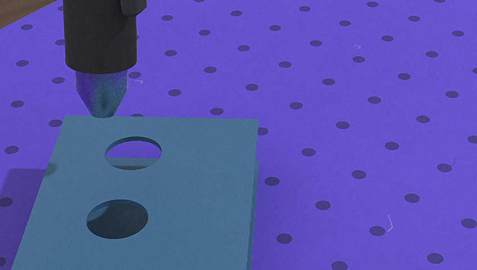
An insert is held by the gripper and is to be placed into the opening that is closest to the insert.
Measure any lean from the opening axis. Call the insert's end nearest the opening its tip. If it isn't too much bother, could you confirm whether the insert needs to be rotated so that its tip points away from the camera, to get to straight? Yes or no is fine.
Yes

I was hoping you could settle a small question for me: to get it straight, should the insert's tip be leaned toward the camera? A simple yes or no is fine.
No

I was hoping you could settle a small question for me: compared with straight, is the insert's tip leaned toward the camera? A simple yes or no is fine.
Yes

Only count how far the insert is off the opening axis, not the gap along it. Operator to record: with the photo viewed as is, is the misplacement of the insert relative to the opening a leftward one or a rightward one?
Leftward

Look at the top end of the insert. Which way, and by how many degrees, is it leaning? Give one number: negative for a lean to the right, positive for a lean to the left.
-4°

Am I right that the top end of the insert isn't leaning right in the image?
No

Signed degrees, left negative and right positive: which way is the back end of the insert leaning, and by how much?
+4°

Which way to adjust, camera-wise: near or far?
Far.
